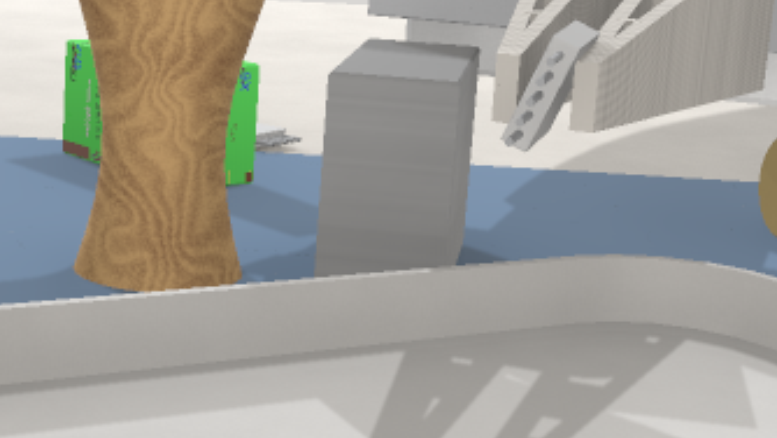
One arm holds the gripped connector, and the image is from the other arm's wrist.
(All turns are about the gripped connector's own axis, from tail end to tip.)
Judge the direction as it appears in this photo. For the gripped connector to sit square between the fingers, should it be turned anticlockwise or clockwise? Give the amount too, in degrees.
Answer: Anticlockwise, 22 deg

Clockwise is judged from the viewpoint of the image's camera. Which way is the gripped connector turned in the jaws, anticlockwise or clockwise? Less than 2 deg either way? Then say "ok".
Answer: Clockwise

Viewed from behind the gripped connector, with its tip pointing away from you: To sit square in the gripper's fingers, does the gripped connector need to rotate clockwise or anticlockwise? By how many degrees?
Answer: Clockwise, 22 deg

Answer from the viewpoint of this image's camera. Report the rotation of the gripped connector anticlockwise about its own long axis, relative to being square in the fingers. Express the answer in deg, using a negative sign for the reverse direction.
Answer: -22

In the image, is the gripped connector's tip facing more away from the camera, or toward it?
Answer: Toward
